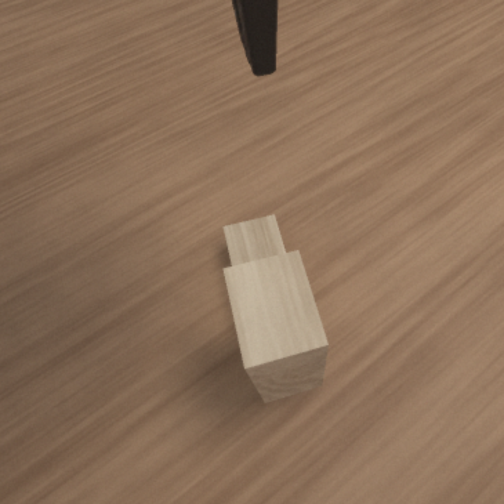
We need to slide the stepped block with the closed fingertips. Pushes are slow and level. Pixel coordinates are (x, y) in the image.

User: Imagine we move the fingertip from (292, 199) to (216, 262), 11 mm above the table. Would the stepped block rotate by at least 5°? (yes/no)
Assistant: yes
